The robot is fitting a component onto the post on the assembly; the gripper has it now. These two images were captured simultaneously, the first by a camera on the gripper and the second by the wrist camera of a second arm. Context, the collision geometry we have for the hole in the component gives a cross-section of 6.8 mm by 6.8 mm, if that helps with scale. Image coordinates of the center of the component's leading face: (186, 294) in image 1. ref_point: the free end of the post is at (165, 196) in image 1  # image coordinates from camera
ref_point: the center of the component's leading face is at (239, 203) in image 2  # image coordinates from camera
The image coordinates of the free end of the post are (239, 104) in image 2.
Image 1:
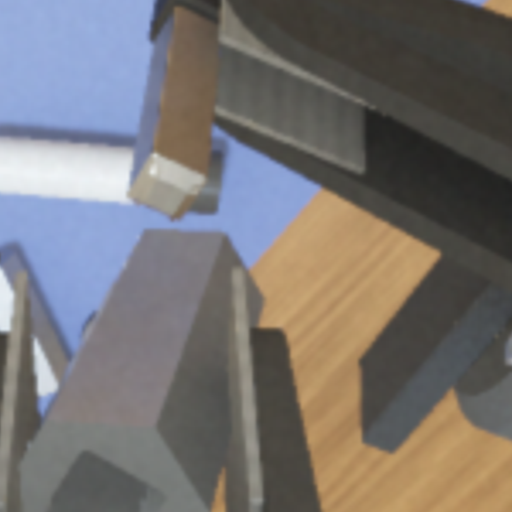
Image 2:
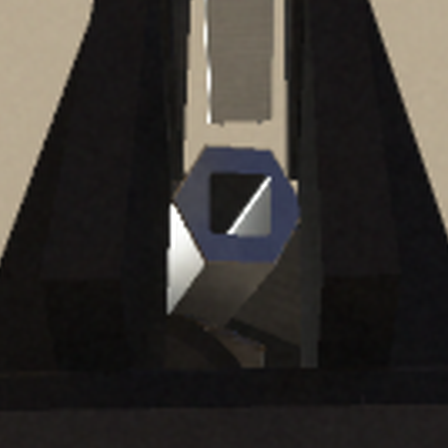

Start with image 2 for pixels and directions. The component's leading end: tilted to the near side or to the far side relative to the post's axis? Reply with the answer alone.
Near side
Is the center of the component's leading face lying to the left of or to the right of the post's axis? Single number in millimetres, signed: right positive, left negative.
0
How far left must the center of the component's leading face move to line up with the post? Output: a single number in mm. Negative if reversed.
0
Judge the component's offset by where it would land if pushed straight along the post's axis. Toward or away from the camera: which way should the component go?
Away from the camera
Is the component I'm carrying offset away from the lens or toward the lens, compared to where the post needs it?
It's offset toward the lens.
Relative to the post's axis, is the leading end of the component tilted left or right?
Right
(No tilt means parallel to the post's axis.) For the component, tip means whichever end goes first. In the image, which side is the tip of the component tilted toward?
Right
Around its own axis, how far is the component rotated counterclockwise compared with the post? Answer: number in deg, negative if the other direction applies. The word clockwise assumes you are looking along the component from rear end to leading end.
-0.1
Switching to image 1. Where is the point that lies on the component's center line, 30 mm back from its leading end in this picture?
(126, 447)
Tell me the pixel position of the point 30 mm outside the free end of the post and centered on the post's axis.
(134, 411)
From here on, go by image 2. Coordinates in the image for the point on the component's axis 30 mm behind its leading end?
(181, 287)
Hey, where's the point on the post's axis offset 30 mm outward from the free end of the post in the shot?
(242, 257)
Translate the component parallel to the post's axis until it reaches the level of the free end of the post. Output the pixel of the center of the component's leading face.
(238, 132)
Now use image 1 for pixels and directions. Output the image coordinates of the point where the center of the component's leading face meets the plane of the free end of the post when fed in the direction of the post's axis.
(196, 208)
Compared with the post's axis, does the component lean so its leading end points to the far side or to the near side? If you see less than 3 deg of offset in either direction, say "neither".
Far side
